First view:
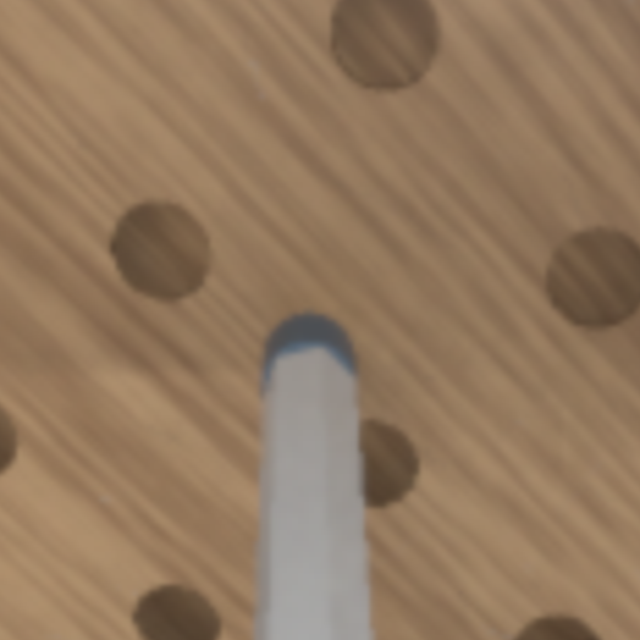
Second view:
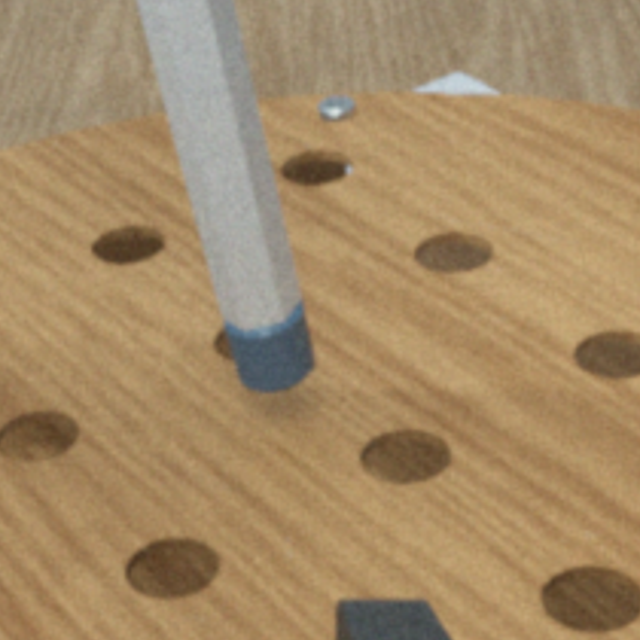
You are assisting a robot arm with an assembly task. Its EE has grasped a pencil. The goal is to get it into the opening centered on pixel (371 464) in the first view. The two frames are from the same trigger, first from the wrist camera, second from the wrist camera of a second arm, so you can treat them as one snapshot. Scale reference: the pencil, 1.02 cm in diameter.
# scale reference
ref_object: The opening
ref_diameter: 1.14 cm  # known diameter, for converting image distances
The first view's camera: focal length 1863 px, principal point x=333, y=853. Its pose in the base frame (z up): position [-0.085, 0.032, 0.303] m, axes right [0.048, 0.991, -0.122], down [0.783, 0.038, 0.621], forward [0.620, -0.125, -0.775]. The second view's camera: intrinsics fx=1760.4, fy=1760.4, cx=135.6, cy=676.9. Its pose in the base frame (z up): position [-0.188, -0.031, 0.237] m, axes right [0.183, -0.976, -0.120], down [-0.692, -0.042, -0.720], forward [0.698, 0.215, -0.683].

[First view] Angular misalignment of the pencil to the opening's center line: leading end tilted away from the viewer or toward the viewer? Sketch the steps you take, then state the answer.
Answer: If it were straight, the pencil would be seen about 25° from end-on
It's seen about 22° from end-on
Its rear end leans 25 - 22 = 3° toward the viewer, so its leading end points away from the viewer
Answer: away
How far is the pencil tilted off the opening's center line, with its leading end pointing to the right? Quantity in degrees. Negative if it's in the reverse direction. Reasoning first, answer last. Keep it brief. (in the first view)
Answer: Leading end at x=308, y=353
50 mm back along its center line: x=311, y=569
If it were straight, that would be at x=235, y=582
The difference has a component of 69.6 px to the right
At about 11.13 px/mm, that's 69.6 / 11.13 = 6.3 mm
Its rear end leans asin(6.3 / 50) = 7° that way, so its leading end points to the left
Answer: -7
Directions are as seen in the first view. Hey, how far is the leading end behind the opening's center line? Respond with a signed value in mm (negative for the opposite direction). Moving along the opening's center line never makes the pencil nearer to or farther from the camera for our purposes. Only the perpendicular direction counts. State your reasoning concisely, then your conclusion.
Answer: The first view: leading end at x=308, y=353, opening at x=371, y=464
The second view: leading end at x=278, y=373, opening at x=254, y=340
Let g be the gap along the axis, d the offset away from the first view's camera, and s the offset to the right in the first view
s ≈ -10.2 mm
In the first view it looks -10.2 mm out along the axis: 0.46 g + 0.89 d + 0.04 s = -10.2
In the second view it looks -4.5 mm out along the axis: 0.84 g + 0.48 d + 0.25 s = -4.5
Solving: g = 5.6 mm, d = -13.9 mm
Answer: -13.9
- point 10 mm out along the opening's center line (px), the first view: x=361, y=504
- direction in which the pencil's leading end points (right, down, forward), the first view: [-0.02, -0.60, 0.80]
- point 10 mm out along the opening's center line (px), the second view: x=248, y=276
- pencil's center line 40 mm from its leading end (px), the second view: x=206, y=84
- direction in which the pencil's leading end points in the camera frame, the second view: [0.26, 0.70, 0.66]
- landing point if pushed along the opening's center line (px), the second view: x=281, y=410
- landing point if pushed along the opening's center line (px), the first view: x=315, y=333
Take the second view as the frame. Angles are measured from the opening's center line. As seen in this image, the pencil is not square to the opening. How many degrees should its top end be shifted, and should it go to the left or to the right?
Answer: 8 degrees, to the right
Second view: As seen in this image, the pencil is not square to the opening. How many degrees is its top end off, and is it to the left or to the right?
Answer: 8 degrees, to the left
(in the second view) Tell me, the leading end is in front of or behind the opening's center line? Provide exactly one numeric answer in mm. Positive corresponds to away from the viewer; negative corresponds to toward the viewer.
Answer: -17.0
